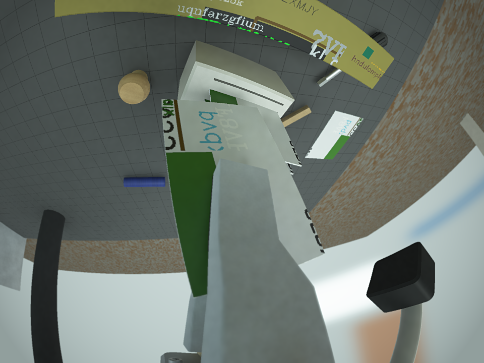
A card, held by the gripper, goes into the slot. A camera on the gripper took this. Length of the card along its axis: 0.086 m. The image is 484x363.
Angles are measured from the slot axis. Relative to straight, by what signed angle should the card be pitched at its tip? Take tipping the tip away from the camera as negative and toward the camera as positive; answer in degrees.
-7°
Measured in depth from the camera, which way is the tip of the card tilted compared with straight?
Toward the camera
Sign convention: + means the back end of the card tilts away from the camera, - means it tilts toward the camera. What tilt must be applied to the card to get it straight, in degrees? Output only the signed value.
-7
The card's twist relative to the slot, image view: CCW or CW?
CCW
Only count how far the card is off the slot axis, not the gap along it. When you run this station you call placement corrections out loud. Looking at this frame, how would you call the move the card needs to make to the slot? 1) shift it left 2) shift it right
2
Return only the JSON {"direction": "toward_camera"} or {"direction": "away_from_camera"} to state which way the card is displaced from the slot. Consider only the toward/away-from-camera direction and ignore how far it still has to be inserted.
{"direction": "toward_camera"}
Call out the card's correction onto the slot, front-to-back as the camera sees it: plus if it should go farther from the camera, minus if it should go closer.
+16.8 mm
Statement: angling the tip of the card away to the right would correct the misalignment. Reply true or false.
true
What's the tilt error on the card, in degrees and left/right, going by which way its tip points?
6° left
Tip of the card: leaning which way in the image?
Left
